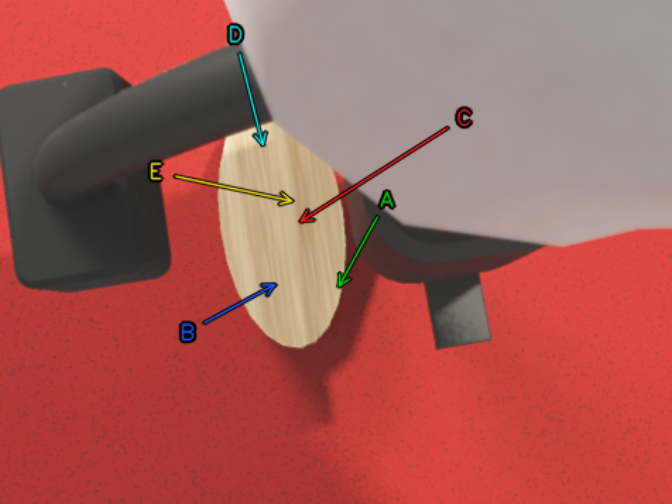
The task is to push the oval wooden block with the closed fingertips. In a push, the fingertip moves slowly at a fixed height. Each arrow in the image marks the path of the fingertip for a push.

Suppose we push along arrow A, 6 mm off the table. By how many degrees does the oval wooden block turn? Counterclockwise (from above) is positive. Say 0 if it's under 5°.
-19
